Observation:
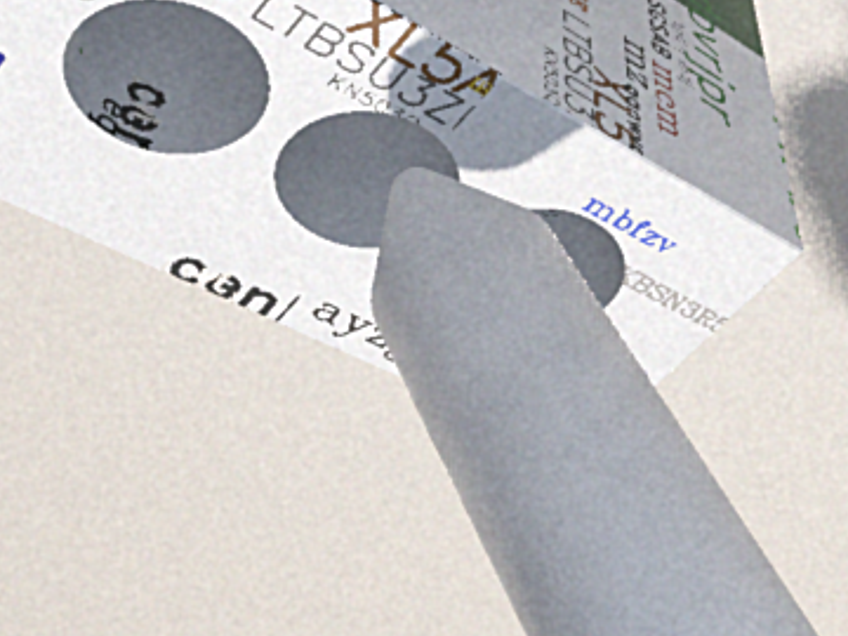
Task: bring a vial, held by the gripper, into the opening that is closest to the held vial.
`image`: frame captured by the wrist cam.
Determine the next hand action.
Tilt the vial's rear end 20° left and 7° to the far side, pivoting on its tip. Shift the vial 4.1 mm left and 4.4 mm to the far side. Then guide it straight in.
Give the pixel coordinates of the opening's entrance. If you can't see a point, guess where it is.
[368, 182]
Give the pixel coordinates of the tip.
[413, 185]
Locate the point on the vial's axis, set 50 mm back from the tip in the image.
[631, 568]
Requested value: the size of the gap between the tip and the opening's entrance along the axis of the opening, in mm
5.1 mm
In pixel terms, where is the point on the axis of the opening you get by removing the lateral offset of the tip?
[363, 216]
